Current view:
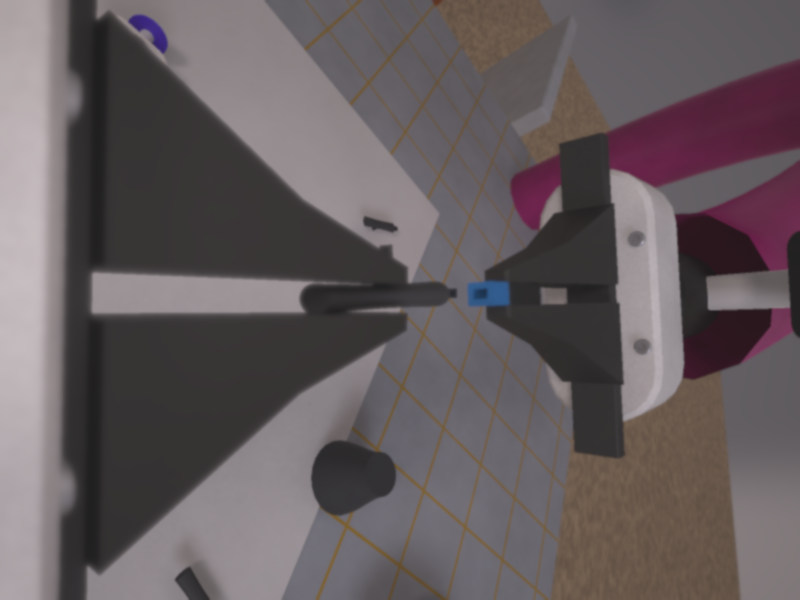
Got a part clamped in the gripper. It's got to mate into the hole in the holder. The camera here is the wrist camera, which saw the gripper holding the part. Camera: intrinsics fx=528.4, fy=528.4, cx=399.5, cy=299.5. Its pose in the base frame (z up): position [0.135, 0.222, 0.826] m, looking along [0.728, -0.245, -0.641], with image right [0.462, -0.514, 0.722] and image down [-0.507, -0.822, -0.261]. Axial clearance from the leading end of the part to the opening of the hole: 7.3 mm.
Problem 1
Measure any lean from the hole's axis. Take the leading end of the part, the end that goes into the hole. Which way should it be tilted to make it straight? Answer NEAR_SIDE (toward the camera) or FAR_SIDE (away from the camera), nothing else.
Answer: FAR_SIDE

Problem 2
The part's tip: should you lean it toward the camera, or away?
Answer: away

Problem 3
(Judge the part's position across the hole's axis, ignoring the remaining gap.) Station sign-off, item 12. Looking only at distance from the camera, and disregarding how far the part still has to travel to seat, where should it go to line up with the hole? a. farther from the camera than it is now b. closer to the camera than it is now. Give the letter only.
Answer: b

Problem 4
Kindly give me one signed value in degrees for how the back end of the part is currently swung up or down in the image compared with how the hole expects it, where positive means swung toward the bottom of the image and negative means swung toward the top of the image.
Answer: +2°

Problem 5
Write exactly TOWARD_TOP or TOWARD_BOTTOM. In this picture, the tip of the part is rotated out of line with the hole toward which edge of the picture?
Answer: TOWARD_TOP

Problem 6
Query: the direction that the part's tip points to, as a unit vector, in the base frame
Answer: [0.86, -0.50, 0.06]

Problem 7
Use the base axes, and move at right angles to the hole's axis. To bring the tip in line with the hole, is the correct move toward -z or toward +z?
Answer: +z

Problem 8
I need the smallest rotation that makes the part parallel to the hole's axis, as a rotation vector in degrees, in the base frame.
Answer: [2, 3, -1]

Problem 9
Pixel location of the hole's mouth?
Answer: (480, 293)

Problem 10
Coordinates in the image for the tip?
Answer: (451, 293)

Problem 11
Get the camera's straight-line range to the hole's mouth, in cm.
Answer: 12.4 cm

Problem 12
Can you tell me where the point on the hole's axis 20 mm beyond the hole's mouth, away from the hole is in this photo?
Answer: (426, 293)

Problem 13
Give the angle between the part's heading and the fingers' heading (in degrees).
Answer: 5

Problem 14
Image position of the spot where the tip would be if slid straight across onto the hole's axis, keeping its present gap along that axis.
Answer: (462, 293)

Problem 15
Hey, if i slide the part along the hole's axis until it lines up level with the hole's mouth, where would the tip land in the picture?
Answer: (469, 293)

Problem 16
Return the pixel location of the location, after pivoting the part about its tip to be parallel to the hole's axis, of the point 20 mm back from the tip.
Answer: (391, 292)
